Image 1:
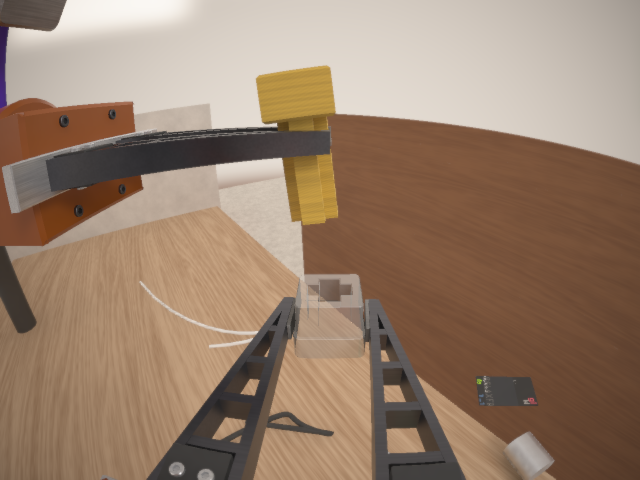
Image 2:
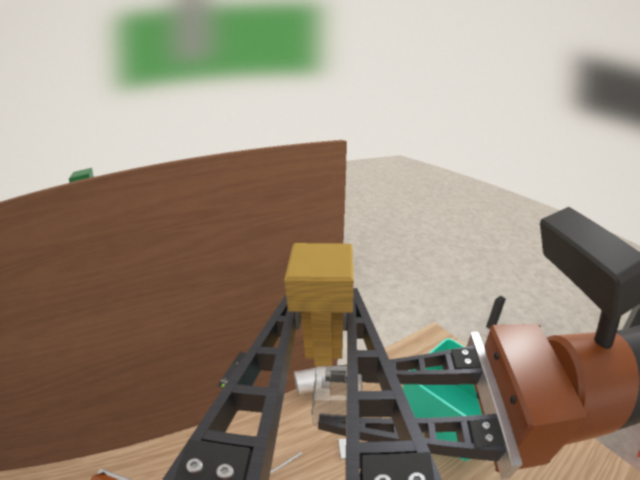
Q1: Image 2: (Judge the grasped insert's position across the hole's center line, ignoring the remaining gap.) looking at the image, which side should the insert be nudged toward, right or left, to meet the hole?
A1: right

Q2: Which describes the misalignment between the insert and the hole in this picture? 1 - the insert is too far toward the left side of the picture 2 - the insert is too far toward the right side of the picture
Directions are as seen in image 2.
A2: 1

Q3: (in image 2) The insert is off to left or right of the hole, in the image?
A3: Left

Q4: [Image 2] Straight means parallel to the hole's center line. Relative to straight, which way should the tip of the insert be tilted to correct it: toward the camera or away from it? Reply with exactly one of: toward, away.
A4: toward

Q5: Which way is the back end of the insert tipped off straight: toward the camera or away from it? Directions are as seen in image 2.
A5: The back end is tipped toward the camera.

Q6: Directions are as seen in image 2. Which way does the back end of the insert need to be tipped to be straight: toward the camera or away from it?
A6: The back end needs to be tipped away from the camera.

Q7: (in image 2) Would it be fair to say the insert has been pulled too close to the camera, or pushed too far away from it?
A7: pulled
